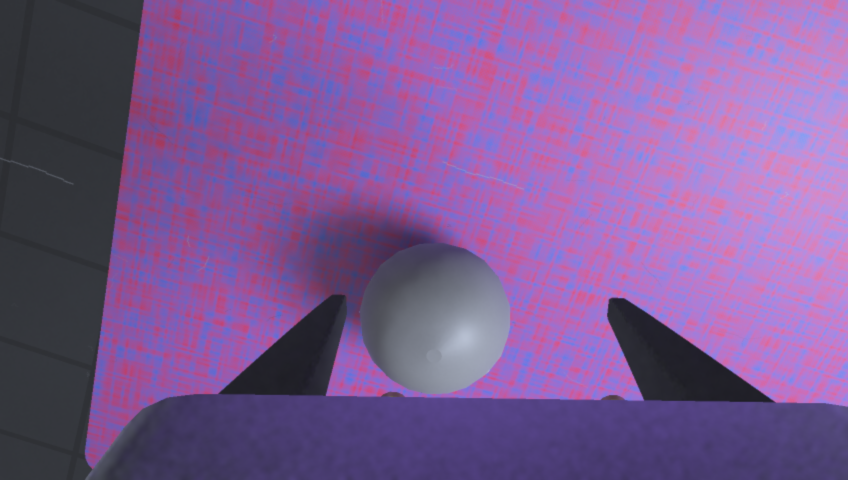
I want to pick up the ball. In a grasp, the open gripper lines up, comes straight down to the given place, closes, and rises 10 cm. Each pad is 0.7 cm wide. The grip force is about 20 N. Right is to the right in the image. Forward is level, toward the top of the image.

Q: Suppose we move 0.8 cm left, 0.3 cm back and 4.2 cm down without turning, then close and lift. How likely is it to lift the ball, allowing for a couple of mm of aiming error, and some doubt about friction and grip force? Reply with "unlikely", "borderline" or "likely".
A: unlikely

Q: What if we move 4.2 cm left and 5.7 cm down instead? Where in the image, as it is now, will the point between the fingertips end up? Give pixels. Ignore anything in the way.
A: (349, 232)

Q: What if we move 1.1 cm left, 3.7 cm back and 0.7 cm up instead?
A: (433, 436)

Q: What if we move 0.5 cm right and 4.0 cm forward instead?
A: (503, 157)

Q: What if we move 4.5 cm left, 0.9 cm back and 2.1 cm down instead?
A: (321, 300)
